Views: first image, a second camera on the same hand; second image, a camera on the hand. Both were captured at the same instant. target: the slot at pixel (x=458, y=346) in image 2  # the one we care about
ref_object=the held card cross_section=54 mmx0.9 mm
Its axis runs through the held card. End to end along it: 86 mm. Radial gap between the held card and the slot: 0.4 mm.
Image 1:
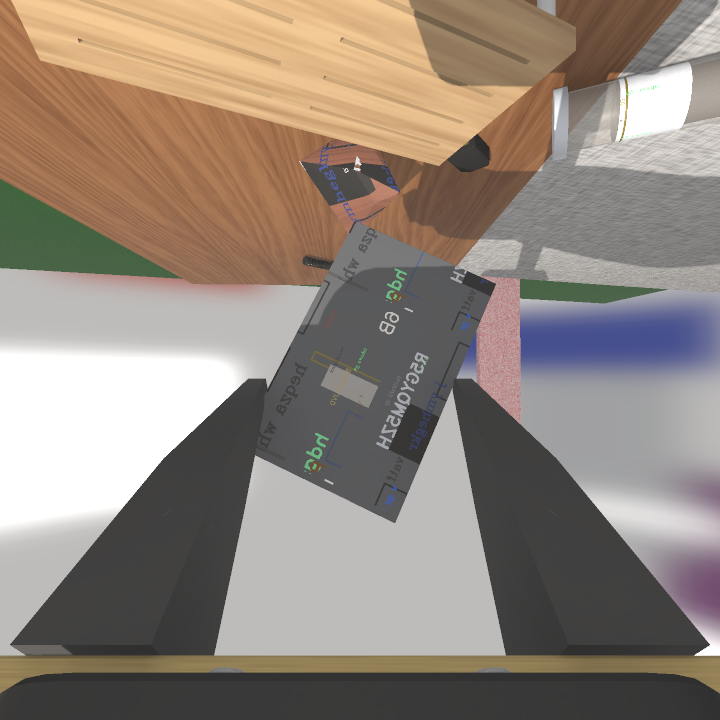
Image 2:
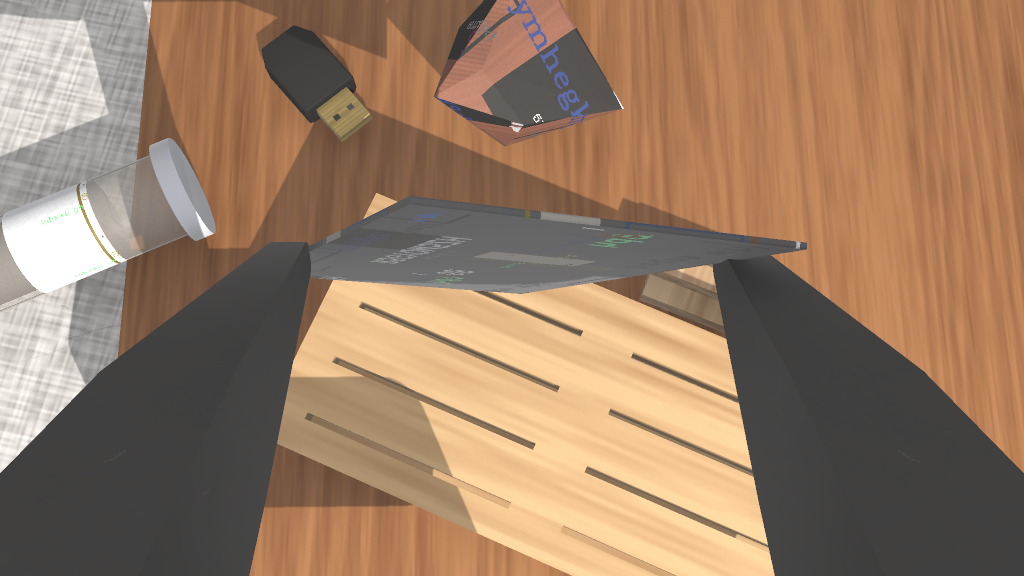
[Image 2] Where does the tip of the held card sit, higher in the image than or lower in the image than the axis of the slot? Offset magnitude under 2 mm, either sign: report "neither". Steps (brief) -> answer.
Leading end at (398, 282), slot at (458, 346)
Gap along the axis ≈ 51.6 mm
Pushed straight in, it lands at (420, 332)
Its miss has a component of 13.4 px toward the top of the picture
Scale that way ≈ 3.89 px/mm
Offset = 13.4 / 3.89 = 3.4 mm
=> higher
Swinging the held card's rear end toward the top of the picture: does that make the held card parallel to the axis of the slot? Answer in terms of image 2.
yes
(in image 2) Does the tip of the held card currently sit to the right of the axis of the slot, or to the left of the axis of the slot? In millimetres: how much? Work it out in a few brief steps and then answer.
Leading end at (398, 282), slot at (458, 346)
Gap along the axis ≈ 51.6 mm
Pushed straight in, it lands at (420, 332)
Its miss has a component of 38.0 px to the left
Scale that way ≈ 3.96 px/mm
Offset = 38.0 / 3.96 = 9.6 mm
=> left, 9.6 mm
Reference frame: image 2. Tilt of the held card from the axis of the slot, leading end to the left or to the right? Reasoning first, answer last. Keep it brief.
Leading end at (398, 282)
50 mm back along its center line: (502, 256)
If it were straight, that would be at (362, 199)
The difference has a component of 138.6 px to the right
At about 6.68 px/mm, that's 138.6 / 6.68 = 20.7 mm
Its rear end leans asin(20.7 / 50) = 24° that way, so its leading end points to the left
=> left
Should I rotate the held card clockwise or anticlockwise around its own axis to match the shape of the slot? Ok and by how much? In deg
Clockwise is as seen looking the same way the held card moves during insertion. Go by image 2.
clockwise, 23°
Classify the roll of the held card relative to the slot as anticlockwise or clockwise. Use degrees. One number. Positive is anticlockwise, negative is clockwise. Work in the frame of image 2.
23
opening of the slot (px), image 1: (399, 102)
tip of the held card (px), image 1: (424, 252)
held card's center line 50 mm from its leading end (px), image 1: (364, 380)
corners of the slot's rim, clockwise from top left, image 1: (326, 76), (463, 121), (460, 123), (324, 79)
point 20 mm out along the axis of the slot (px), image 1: (398, 158)
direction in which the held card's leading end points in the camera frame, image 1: [0.42, -0.89, 0.19]
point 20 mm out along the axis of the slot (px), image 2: (454, 330)
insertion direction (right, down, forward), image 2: [-0.01, 0.24, 0.97]
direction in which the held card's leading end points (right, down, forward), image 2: [-0.42, 0.07, 0.90]
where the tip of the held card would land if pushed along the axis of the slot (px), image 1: (425, 109)
